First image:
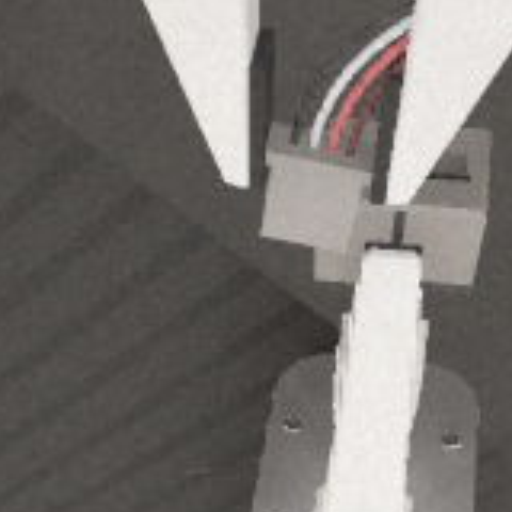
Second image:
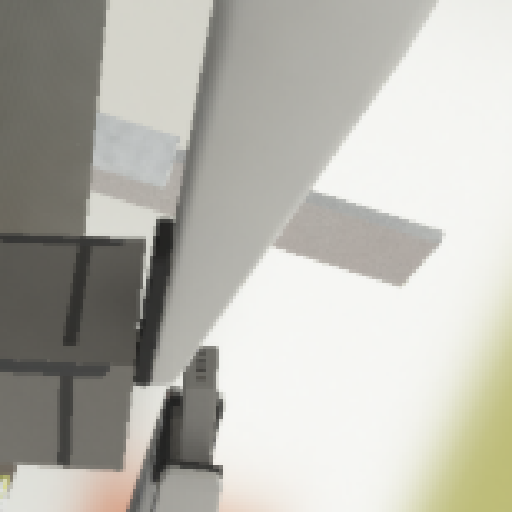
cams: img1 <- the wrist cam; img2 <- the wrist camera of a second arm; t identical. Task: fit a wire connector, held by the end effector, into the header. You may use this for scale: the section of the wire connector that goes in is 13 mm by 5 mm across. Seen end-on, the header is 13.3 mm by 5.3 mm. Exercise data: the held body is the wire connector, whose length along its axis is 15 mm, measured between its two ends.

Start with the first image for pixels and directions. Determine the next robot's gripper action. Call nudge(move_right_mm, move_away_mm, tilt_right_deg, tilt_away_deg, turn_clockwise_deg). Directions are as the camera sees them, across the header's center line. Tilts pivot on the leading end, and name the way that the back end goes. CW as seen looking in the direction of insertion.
nudge(17.7, 20.4, -9, 5, 0)

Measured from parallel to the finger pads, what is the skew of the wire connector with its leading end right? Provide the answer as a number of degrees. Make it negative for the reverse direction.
-6.1
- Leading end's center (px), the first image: (305, 233)
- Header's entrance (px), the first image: (425, 161)
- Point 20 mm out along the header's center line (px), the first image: (444, 32)
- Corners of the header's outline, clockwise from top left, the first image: (386, 147), (468, 154), (466, 175), (383, 169)
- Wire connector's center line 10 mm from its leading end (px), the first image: (316, 179)
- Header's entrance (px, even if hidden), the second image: (48, 420)
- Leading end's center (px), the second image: (201, 365)
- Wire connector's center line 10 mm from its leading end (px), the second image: (196, 429)
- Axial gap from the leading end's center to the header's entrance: 2 mm
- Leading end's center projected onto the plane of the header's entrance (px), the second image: (203, 352)
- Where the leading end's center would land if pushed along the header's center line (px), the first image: (305, 244)
